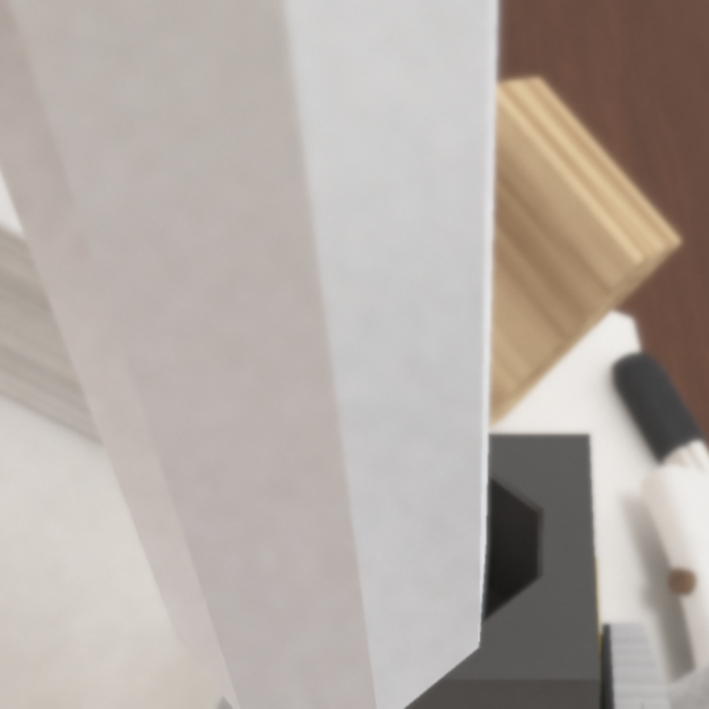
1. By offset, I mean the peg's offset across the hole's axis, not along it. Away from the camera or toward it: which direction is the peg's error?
Toward the camera.
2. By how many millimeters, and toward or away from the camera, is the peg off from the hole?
29 mm toward the camera.
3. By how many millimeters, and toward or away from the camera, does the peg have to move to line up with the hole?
29 mm away from the camera.
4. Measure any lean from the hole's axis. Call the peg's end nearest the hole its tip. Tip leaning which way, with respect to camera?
Away from the camera.
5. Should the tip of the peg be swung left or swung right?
It should be swung right.
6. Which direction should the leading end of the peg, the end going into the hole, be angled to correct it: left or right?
right
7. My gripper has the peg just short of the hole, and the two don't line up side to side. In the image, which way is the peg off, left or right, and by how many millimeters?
Left, 8 mm
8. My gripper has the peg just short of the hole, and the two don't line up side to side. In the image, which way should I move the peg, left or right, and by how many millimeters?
Right, 8 mm
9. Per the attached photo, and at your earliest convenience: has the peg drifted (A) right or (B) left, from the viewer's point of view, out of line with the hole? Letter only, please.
B
